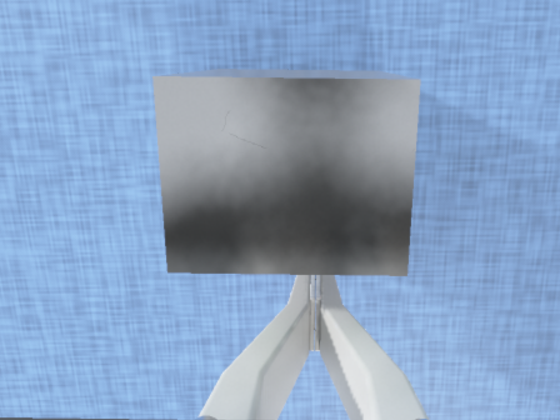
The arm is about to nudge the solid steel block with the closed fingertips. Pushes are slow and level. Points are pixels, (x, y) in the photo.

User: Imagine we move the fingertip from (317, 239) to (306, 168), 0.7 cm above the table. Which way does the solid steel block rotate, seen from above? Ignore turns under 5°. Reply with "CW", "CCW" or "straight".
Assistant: straight
